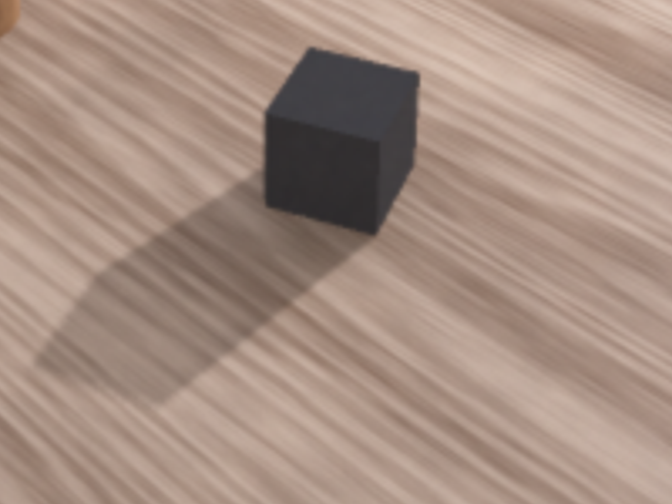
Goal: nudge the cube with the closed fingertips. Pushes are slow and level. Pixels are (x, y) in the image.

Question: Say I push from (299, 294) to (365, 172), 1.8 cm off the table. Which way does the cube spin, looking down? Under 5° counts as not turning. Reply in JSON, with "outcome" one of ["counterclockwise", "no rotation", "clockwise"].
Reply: {"outcome": "counterclockwise"}

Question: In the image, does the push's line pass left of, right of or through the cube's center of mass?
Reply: Right of it

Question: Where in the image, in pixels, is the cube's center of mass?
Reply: (342, 139)

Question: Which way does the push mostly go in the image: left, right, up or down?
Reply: up
